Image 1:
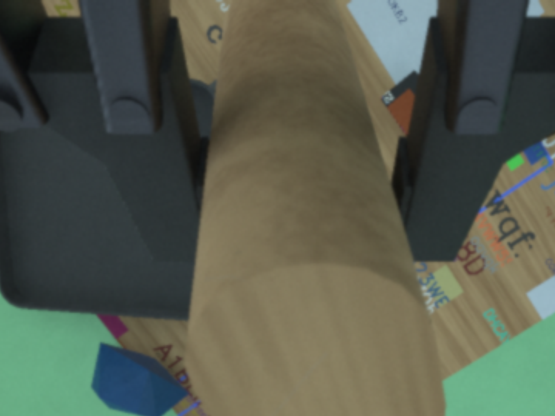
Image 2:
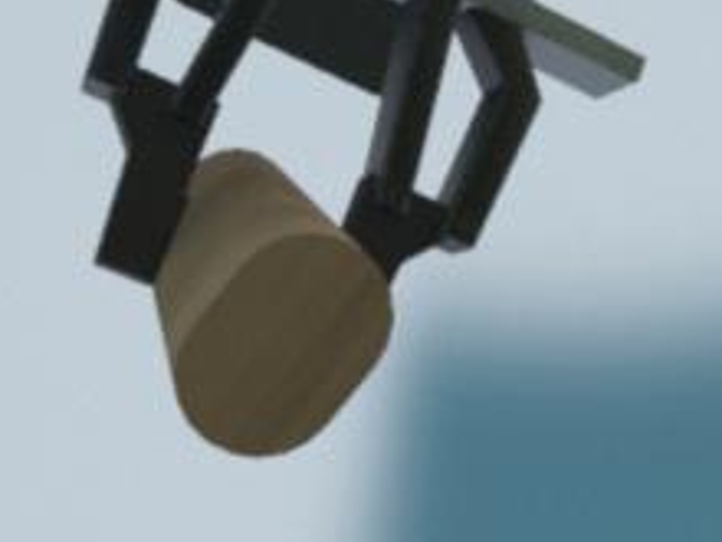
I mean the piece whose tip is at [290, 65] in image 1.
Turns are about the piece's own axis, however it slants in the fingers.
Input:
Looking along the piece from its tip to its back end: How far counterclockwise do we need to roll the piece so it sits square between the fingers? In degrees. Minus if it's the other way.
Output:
15
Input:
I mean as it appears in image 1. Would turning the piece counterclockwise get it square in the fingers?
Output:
No
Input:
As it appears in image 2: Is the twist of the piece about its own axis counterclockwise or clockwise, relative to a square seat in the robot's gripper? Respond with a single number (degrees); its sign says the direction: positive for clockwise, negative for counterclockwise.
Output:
15
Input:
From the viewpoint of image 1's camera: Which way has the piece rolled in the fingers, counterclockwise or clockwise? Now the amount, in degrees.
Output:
15 degrees counterclockwise
